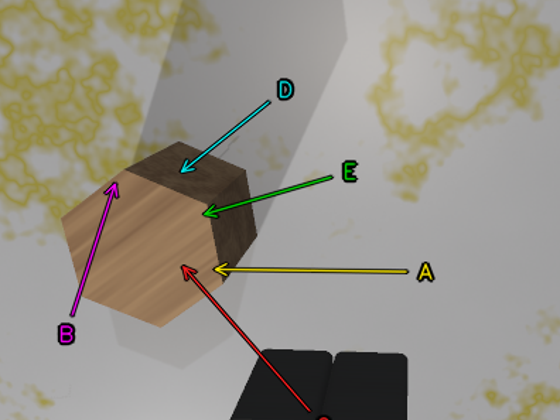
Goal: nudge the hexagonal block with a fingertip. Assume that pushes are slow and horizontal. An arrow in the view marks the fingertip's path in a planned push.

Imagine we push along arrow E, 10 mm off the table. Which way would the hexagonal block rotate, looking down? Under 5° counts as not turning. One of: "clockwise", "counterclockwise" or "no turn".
no turn
